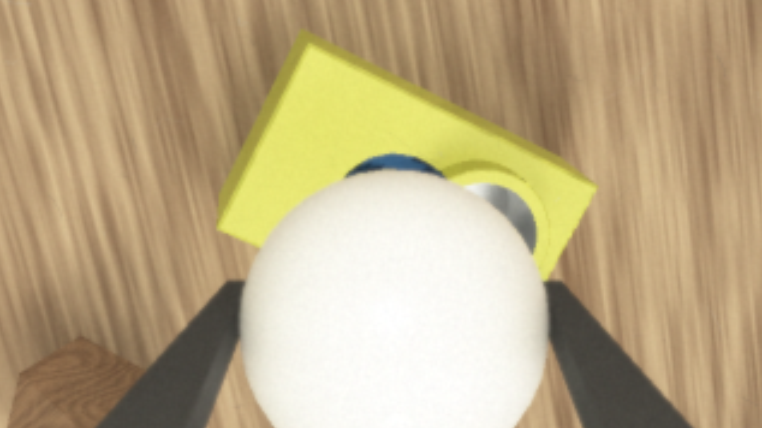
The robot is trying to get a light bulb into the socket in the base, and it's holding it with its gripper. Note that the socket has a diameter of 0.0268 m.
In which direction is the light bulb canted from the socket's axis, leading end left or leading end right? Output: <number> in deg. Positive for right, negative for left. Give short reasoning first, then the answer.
Leading end at x=394, y=215
50 mm back along its center line: x=394, y=313
If it were straight, that would be at x=444, y=316
The difference has a component of 49.8 px left
At about 6.85 px/mm, that's 49.8 / 6.85 = 7.3 mm
Its tail end leans asin(7.3 / 50) = 8° that way, so its leading end points right
So: 8
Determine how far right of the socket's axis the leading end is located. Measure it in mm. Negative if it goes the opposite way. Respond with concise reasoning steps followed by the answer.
Leading end at x=394, y=215, socket at x=481, y=238
Gap along the axis ≈ 31.7 mm
Pushed straight in, it lands at x=373, y=174
Its miss has a component of 108.4 px left
Scale that way ≈ 4.31 px/mm
Offset = 108.4 / 4.31 = 25.2 mm
So: -25.2
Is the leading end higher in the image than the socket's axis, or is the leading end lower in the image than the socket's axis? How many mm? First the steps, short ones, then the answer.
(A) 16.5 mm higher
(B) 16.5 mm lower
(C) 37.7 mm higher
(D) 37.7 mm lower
Leading end at x=394, y=215, socket at x=481, y=238
Gap along the axis ≈ 31.7 mm
Pushed straight in, it lands at x=373, y=174
Its miss has a component of 69.2 px up in the image
Scale that way ≈ 4.2 px/mm
Offset = 69.2 / 4.2 = 16.5 mm
So: A
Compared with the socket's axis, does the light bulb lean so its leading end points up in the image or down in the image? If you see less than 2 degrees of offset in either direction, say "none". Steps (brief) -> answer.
Leading end at x=394, y=215
50 mm back along its center line: x=394, y=313
If it were straight, that would be at x=444, y=316
The difference has a component of 5.0 px up in the image
At about 6.48 px/mm, that's 5.0 / 6.48 = 0.8 mm
Its tail end leans asin(0.8 / 50) = 1° that way, so its leading end points down in the image
So: none
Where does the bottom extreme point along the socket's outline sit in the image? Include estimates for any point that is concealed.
x=480, y=292
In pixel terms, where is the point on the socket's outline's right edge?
x=537, y=236
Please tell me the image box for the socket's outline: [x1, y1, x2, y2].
[425, 183, 536, 292]
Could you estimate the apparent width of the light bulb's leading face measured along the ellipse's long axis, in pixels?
121 px
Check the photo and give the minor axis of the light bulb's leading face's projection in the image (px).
116 px
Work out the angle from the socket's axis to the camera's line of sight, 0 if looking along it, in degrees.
23 degrees
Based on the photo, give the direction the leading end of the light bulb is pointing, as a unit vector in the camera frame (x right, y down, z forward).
[0.00, -0.22, 0.98]
